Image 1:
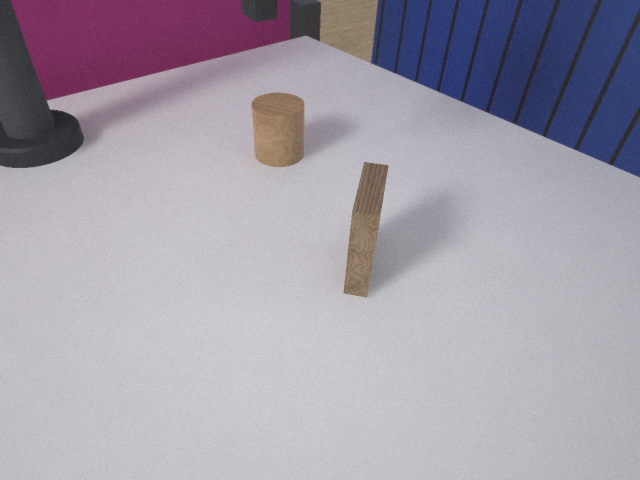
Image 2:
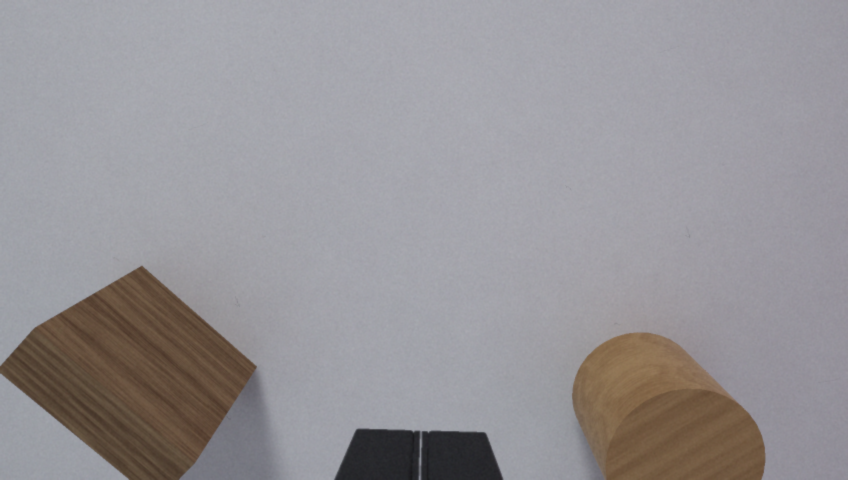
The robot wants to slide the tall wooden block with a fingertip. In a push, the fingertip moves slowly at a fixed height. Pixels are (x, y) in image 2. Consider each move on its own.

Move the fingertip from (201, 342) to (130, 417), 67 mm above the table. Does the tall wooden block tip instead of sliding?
Yes

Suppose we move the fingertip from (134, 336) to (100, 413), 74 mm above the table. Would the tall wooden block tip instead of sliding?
Yes.
